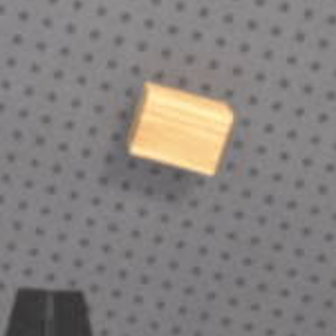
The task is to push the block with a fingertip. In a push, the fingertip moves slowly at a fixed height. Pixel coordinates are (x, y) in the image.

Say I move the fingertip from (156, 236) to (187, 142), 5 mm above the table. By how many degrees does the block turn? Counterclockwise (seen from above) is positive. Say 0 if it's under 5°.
16
